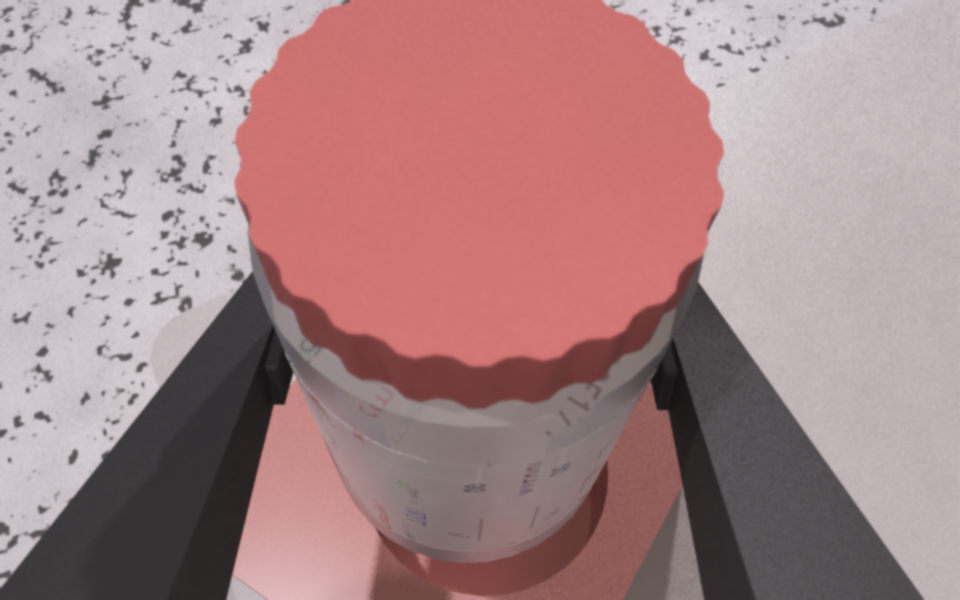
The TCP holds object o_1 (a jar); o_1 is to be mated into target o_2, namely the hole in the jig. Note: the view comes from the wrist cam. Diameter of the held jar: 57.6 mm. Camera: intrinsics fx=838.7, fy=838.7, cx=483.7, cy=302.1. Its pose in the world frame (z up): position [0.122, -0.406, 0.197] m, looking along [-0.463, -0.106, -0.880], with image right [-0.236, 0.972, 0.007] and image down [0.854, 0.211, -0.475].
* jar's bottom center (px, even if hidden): [468, 426]
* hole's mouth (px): [485, 467]
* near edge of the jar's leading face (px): [467, 554]
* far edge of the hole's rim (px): [485, 356]
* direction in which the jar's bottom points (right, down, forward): [-0.03, 0.46, 0.89]
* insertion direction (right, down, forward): [-0.01, 0.48, 0.88]
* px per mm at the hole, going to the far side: 3.9
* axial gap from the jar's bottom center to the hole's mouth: 31.8 mm
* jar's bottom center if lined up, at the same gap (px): [486, 423]
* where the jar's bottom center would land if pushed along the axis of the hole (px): [469, 470]
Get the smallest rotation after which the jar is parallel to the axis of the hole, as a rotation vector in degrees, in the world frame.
[2, -1, 0]
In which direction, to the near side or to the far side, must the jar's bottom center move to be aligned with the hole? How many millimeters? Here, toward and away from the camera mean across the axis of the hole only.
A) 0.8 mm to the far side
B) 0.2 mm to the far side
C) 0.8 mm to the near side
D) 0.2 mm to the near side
A
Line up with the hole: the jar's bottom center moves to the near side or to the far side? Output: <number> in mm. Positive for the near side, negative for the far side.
-0.8
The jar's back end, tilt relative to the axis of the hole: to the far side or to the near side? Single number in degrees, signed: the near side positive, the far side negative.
1
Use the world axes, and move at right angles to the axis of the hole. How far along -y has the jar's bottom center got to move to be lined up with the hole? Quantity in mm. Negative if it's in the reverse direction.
-3.7
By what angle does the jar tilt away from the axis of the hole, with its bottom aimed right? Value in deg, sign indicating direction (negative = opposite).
-1
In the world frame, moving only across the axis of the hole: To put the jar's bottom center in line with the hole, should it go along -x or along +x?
-x
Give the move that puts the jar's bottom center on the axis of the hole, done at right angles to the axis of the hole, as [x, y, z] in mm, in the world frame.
[-1.7, 3.7, 0.0]
